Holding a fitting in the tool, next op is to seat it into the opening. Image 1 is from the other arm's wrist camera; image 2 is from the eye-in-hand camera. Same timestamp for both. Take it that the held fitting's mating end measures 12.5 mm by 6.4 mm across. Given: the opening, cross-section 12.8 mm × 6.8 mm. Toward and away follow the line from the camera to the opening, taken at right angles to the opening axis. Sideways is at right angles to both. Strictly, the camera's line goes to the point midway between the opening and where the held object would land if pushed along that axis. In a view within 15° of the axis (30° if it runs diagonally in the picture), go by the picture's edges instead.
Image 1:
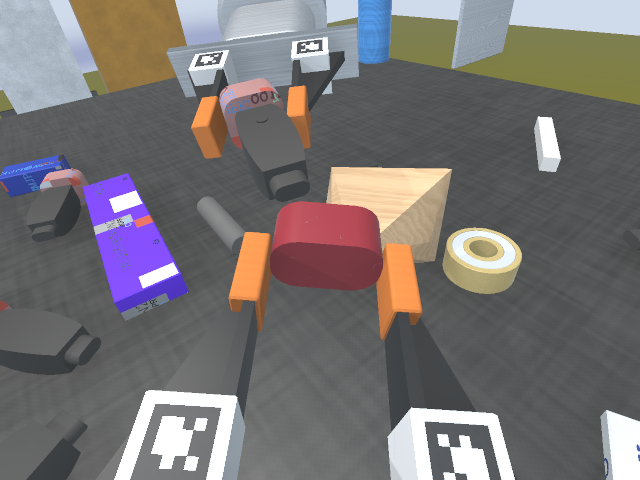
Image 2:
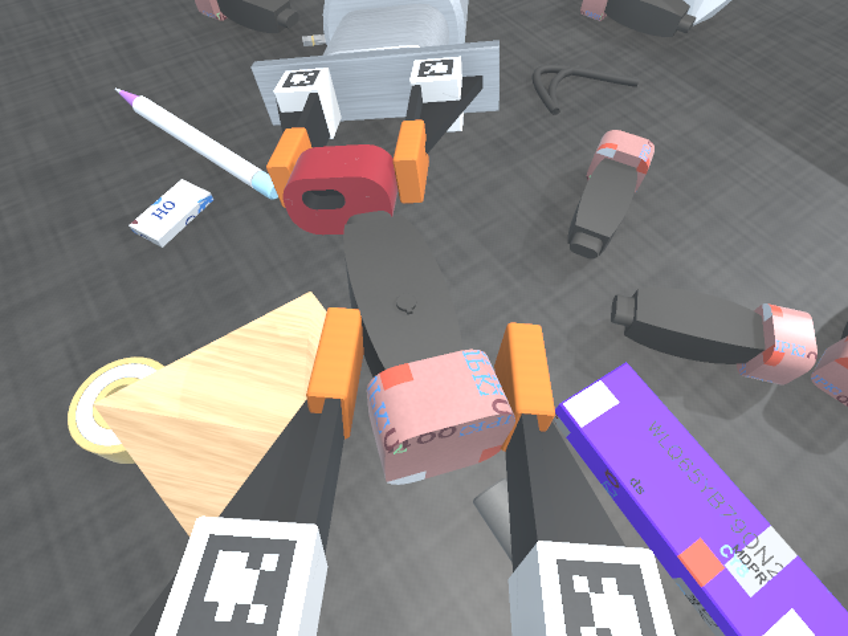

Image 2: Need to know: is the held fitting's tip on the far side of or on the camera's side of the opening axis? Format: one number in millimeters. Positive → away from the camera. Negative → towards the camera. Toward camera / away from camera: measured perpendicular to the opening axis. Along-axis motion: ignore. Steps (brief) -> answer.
Image 2: leading end at (368, 221), opening at (323, 199)
Image 1: leading end at (292, 191), opening at (339, 222)
Let g be the gap along the axis, d the offset away from image 2's camera, and s the offset to the right in image 2
s ≈ 13.4 mm
In image 2 it looks 0.8 mm out along the axis: 0.65 g + 0.76 d - 0.05 s = 0.8
In image 1 it looks 9.9 mm out along the axis: 0.7 g - 0.66 d - 0.25 s = 9.9
Solving: g = 11.5 mm, d = -7.9 mm
Answer: -7.9

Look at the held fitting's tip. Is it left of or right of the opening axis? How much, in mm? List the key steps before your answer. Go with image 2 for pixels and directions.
Leading end at (368, 221), opening at (323, 199)
Gap along the axis ≈ 11.4 mm
Pushed straight in, it lands at (375, 195)
Its miss has a component of 48.2 px right
Scale that way ≈ 3.6 px/mm
Offset = 48.2 / 3.6 = 13.4 mm
Answer: Right, 13.4 mm

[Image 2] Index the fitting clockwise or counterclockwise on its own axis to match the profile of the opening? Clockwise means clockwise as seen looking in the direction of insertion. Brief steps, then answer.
Across its leading end, its midline runs from (347, 225) to (390, 217)
Matched to the opening, that would run from (347, 227) to (389, 215)
So it's rolled about 9° clockwise
Answer: Counterclockwise

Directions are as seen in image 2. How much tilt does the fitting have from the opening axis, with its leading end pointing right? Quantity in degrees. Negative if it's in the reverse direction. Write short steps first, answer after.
Leading end at (368, 221)
50 mm back along its center line: (423, 378)
If it were straight, that would be at (328, 382)
The difference has a component of 89.1 px right
At about 4.84 px/mm, that's 89.1 / 4.84 = 18.4 mm
Its back end leans asin(18.4 / 50) = 22° that way, so its leading end points left
Answer: -22
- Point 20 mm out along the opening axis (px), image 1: (339, 181)
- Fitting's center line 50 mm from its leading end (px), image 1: (258, 123)
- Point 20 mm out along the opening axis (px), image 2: (306, 247)
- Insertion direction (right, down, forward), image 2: [0.09, -0.78, 0.62]
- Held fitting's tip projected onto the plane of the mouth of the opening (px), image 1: (289, 215)

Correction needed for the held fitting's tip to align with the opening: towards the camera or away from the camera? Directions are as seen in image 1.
Away

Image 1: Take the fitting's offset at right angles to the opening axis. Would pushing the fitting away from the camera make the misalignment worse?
No
